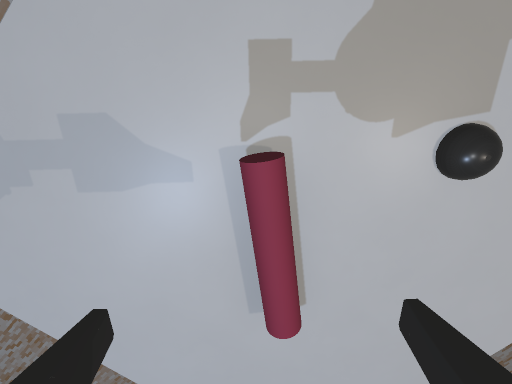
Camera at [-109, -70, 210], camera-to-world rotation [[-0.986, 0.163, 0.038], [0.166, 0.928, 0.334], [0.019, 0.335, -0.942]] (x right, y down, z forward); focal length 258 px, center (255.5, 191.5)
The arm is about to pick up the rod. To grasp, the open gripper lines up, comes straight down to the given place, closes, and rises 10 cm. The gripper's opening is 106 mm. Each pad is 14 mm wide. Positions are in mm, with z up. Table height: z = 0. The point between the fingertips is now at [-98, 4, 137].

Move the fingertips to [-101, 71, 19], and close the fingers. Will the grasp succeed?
Yes.

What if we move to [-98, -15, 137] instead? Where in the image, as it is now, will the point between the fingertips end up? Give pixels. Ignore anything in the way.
[247, 272]

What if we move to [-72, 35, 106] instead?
[215, 322]

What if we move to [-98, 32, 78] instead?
[262, 276]

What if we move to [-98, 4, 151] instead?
[257, 352]
